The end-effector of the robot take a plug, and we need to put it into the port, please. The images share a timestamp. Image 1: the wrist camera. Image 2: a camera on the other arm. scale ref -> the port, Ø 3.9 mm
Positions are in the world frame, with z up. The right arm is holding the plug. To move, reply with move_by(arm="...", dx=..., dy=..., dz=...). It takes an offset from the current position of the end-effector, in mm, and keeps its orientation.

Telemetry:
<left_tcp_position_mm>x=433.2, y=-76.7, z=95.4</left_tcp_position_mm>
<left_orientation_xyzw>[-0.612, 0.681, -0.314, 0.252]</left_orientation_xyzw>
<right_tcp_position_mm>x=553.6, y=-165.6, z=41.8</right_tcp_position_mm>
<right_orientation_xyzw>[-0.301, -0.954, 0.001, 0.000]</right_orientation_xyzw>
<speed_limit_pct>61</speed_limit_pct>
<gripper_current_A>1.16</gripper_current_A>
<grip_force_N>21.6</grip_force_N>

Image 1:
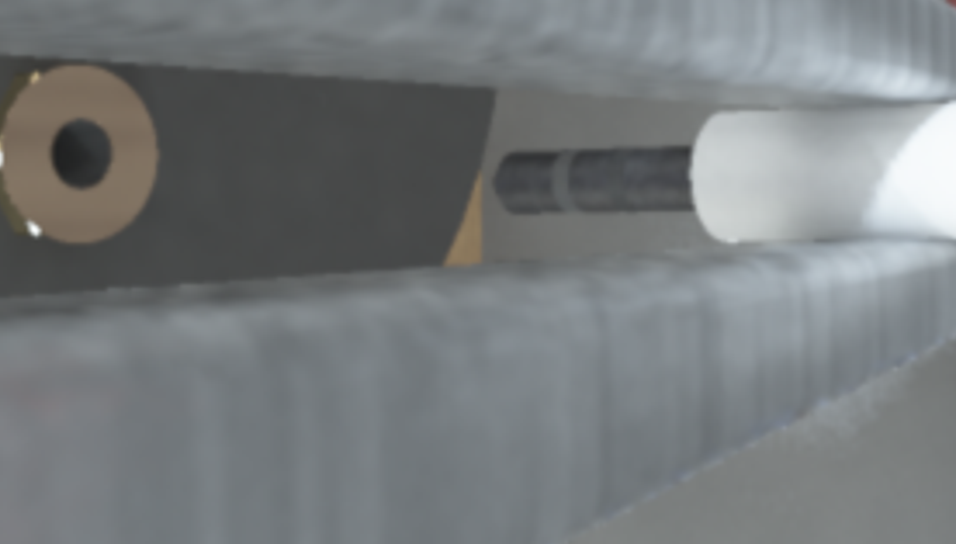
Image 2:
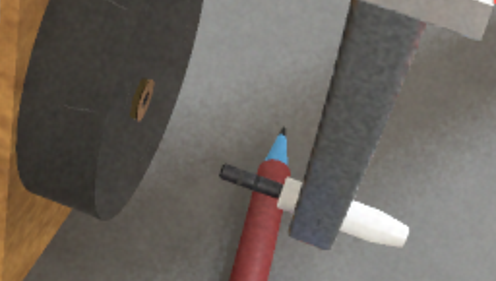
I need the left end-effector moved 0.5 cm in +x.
move_by(arm="left", dx=5.0, dy=0.0, dz=0.0)
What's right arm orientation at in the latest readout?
[-0.301, -0.954, 0.001, 0.000]
